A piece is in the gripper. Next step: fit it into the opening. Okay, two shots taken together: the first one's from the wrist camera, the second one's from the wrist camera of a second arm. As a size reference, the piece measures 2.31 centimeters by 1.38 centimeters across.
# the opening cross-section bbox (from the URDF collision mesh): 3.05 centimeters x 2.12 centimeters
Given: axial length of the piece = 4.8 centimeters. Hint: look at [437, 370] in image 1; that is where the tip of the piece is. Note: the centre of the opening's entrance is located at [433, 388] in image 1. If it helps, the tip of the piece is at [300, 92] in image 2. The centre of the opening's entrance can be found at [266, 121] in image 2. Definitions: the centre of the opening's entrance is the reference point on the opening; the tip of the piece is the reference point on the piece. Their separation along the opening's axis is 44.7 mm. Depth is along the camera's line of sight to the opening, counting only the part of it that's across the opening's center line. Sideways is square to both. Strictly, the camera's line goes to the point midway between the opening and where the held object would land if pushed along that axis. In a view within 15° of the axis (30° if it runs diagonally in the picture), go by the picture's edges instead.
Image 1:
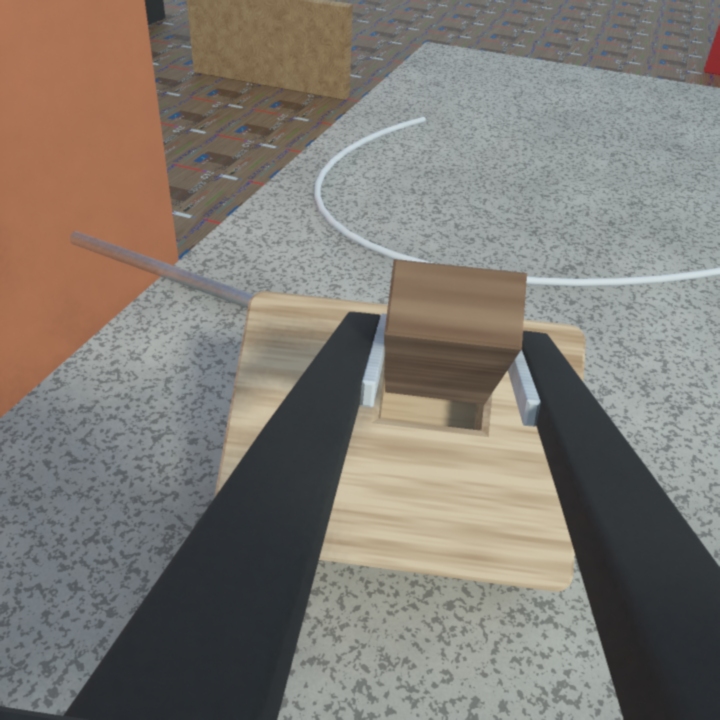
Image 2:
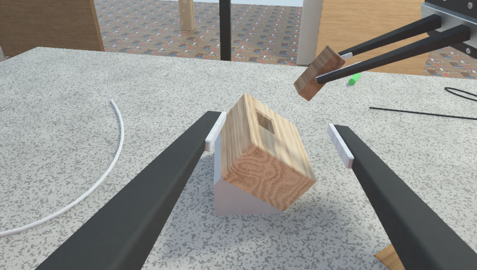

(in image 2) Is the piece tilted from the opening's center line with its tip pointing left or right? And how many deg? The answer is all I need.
0 degrees
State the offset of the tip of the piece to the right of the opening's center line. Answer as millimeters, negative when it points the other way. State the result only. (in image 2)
5.8
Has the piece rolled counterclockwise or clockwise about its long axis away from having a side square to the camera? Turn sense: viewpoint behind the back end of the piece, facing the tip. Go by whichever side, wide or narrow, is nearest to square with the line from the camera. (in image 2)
counterclockwise
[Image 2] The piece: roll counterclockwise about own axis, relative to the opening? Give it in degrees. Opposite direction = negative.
0
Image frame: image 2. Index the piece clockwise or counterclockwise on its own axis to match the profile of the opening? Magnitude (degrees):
0 degrees
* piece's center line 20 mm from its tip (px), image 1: [444, 346]
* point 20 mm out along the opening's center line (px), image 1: [438, 372]
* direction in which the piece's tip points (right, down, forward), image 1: [0.04, 0.25, 0.97]
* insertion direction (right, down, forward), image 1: [0.04, 0.25, 0.97]
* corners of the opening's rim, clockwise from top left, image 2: [256, 109], [272, 119], [276, 135], [260, 124]
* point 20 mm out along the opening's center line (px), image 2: [279, 107]
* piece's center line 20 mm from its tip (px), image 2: [315, 76]
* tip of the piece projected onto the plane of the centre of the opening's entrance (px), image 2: [271, 125]
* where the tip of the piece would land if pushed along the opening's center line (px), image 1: [427, 406]
